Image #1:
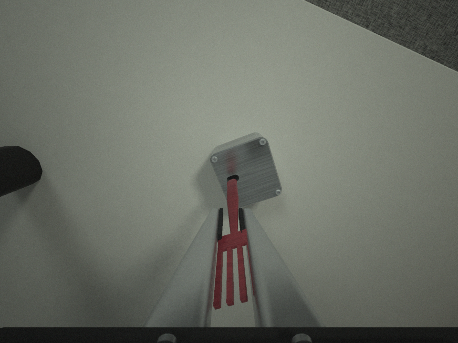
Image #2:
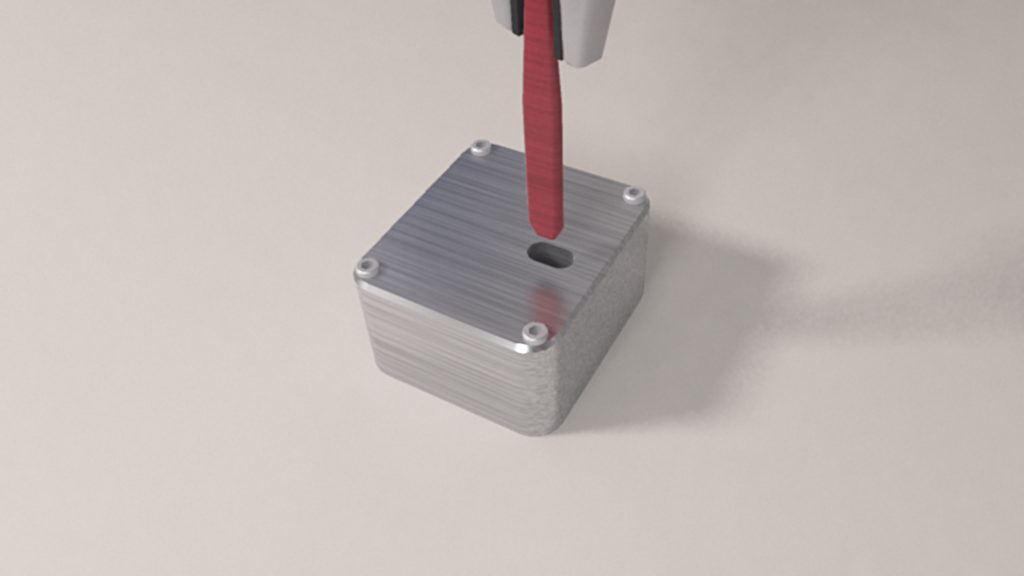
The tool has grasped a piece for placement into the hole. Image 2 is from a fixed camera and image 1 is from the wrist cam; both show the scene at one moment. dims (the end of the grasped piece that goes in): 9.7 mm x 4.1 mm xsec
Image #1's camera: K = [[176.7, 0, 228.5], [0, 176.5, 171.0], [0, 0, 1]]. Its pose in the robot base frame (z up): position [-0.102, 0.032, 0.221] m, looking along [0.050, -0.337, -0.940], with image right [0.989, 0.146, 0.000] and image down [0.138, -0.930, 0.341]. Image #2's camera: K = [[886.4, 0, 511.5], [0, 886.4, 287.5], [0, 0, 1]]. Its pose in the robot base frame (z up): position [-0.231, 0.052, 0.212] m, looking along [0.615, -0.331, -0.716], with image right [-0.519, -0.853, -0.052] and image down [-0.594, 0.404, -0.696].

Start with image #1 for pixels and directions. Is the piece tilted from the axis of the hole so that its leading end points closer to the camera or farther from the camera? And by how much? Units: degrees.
0°
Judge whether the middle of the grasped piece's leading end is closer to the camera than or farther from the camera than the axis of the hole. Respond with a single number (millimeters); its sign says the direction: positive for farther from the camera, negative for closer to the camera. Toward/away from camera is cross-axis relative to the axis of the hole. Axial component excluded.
-2.4
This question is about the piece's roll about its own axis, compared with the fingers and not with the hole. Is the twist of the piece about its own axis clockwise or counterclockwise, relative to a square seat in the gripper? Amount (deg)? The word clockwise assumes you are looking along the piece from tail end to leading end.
20° counterclockwise
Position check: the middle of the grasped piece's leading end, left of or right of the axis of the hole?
left
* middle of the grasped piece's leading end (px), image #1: (231,180)
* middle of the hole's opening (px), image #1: (232,178)
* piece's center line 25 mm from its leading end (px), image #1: (232,191)
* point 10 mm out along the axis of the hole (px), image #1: (233,182)
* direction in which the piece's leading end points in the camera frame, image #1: [0.00, -0.34, 0.94]
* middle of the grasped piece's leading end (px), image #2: (546,234)
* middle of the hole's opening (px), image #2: (550,255)
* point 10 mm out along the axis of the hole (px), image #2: (550,226)
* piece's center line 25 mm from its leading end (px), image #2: (543,155)
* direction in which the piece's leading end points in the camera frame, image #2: [0.05, 0.70, 0.71]
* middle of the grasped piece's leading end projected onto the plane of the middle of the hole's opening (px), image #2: (547,261)
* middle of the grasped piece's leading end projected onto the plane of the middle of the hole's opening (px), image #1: (231,176)
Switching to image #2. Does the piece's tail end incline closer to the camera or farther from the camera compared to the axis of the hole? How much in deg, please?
0°
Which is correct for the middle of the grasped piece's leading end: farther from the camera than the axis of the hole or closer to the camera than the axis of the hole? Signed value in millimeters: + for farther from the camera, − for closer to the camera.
-2.4
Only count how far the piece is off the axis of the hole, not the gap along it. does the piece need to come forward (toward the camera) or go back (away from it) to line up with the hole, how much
back, 2.4 mm
